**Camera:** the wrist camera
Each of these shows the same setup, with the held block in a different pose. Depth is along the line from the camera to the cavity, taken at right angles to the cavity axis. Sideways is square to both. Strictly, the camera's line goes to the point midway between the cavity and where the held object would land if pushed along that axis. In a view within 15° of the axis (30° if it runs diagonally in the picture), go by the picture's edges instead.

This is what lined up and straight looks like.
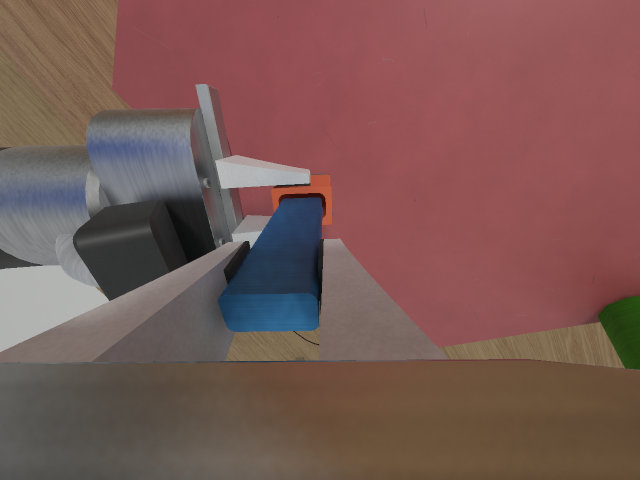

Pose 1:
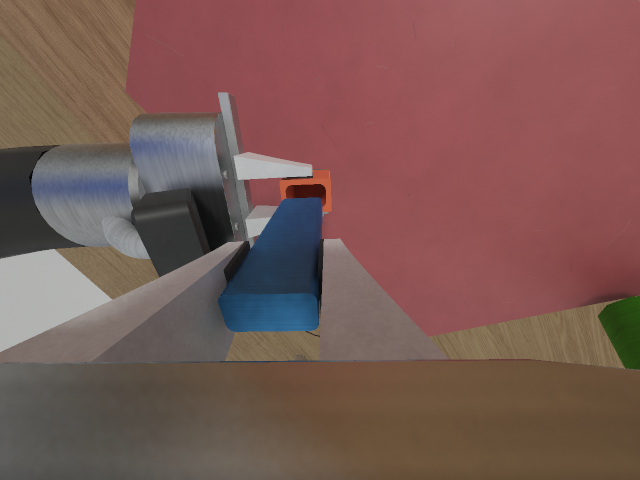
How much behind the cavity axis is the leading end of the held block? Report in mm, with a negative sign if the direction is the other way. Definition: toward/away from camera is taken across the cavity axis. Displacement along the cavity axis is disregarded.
0.2
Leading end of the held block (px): [302, 208]
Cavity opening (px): [306, 196]

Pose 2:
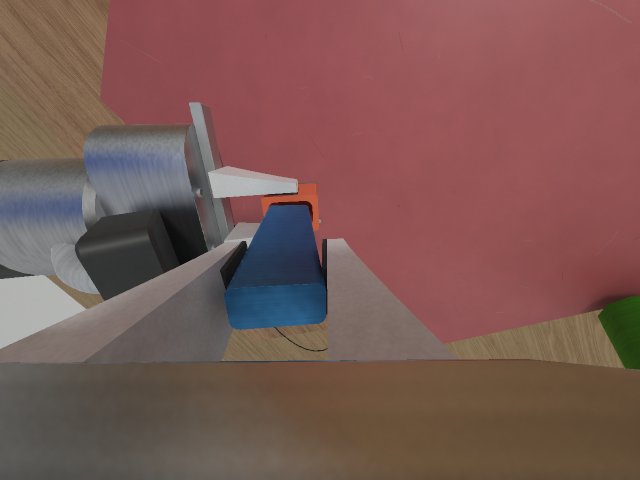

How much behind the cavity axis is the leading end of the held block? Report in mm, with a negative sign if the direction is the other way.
-2.0
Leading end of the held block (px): [289, 215]
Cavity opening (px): [291, 214]

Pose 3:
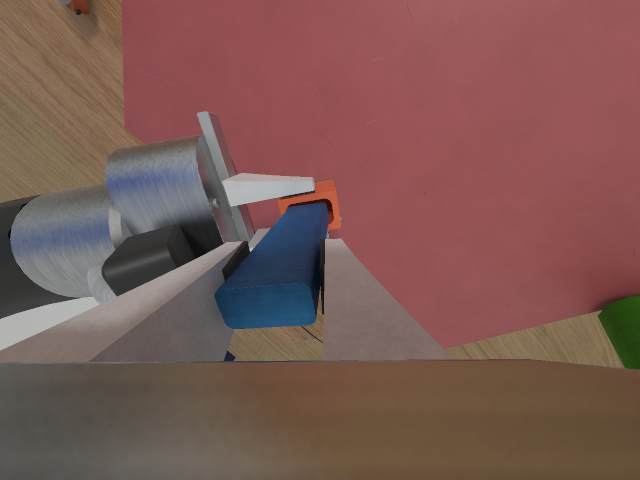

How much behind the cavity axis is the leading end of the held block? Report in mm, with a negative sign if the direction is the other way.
-0.3
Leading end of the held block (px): [308, 214]
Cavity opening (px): [310, 214]

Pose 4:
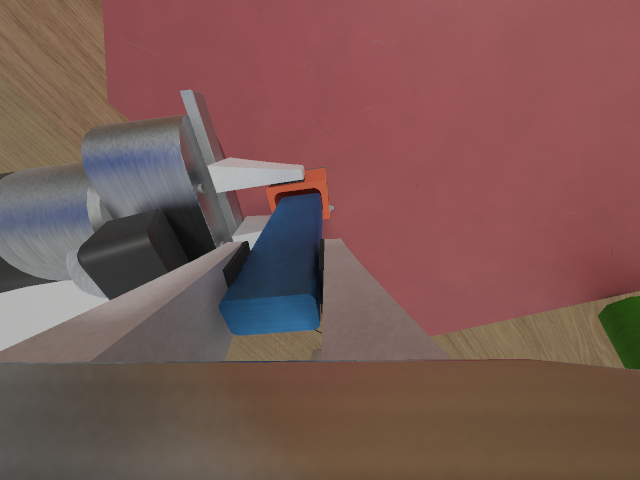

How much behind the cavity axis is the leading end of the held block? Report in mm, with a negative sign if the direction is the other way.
-0.6
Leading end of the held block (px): [301, 205]
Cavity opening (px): [298, 203]

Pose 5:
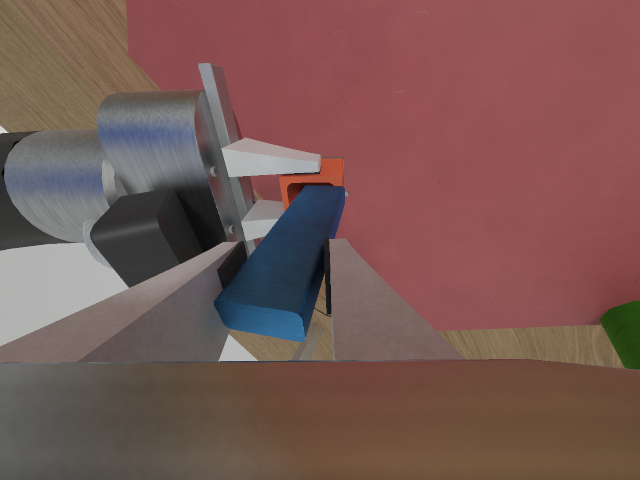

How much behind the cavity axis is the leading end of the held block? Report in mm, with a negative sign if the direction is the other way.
-3.5
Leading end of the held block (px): [324, 196]
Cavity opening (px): [311, 196]

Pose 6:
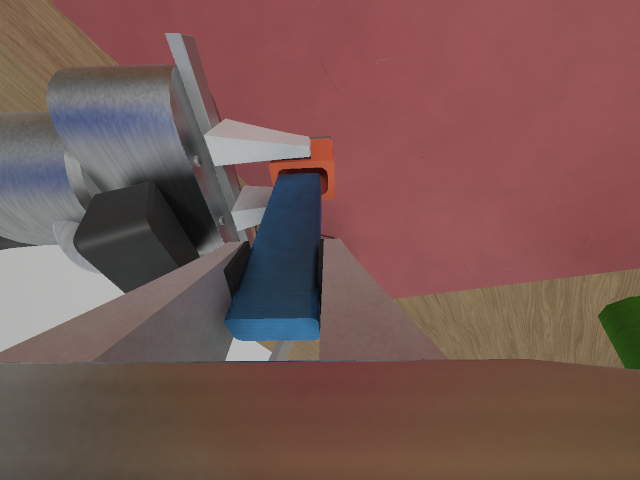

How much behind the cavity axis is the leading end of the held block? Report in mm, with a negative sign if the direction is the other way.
-0.1
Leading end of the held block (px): [299, 184]
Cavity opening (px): [303, 182]

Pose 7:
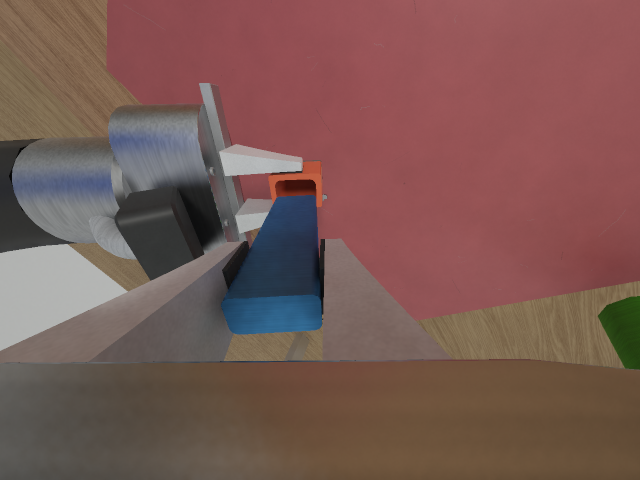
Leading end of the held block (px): [296, 205]
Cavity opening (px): [296, 191]
